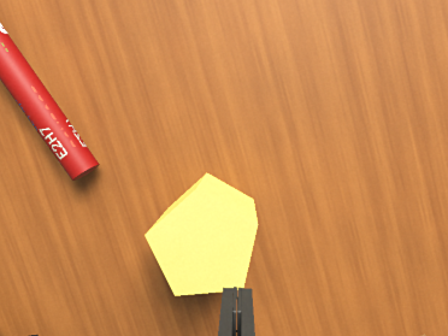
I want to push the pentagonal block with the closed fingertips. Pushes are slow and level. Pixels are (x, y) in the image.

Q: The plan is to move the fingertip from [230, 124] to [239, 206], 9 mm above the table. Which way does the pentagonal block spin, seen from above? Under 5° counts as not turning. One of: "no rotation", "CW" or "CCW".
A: CW
